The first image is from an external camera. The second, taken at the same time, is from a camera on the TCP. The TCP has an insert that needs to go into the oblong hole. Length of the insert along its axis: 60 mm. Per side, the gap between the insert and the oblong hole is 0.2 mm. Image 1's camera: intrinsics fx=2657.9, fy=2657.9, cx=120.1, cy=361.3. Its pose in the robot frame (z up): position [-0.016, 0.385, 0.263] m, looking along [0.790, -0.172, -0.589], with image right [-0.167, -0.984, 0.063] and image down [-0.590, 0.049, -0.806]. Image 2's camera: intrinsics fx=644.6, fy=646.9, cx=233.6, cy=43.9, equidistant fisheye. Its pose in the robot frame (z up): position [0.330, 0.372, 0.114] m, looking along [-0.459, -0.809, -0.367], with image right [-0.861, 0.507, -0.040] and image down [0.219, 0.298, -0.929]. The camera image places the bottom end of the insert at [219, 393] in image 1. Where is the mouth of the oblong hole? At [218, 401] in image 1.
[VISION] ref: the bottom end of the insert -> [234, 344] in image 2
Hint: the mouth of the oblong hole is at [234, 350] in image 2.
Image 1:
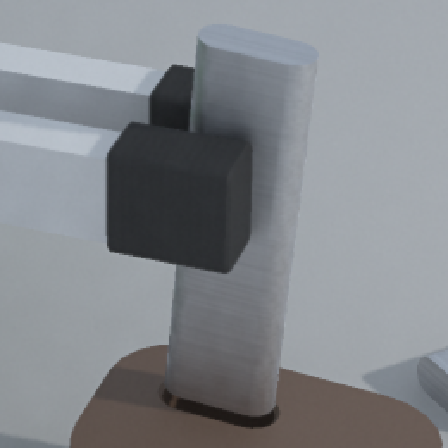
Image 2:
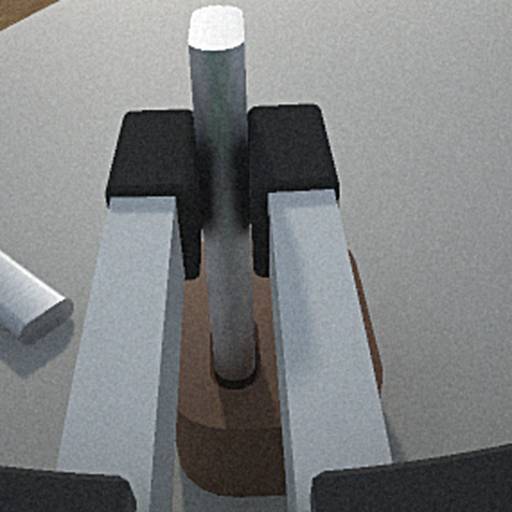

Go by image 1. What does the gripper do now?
It's lined up and straight, so guide it straight in.

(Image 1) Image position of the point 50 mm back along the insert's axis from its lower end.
[251, 105]

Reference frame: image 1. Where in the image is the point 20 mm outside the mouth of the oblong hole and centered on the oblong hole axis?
[230, 292]

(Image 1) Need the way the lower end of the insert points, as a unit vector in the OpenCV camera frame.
[-0.07, 0.80, 0.59]

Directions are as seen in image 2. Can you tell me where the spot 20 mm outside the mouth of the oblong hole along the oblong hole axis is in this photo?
[230, 269]

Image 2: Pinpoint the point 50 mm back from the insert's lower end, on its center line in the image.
[220, 92]

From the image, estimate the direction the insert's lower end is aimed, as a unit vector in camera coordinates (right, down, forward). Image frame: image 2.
[0.04, 0.93, 0.36]

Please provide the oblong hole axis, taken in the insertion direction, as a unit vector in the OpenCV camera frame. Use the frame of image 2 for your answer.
[0.04, 0.93, 0.37]

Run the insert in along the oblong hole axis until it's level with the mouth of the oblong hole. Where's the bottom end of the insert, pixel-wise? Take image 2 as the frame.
[234, 350]

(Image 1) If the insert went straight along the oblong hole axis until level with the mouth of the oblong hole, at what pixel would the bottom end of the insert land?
[218, 401]

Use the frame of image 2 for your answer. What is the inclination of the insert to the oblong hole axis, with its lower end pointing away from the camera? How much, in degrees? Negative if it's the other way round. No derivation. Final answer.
0

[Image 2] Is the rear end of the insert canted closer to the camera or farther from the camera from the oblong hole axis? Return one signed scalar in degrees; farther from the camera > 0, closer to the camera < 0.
0
